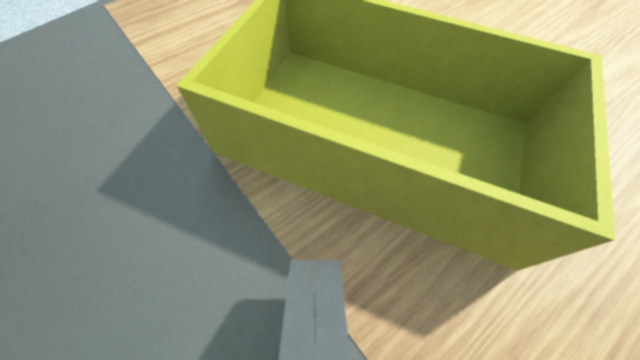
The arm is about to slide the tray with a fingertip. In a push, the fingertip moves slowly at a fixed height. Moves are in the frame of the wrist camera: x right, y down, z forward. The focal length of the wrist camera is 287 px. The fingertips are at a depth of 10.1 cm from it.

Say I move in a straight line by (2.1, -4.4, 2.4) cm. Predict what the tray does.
It slides along with almost no turn.

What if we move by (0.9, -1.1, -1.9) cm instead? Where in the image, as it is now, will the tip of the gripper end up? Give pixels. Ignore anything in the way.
(346, 259)
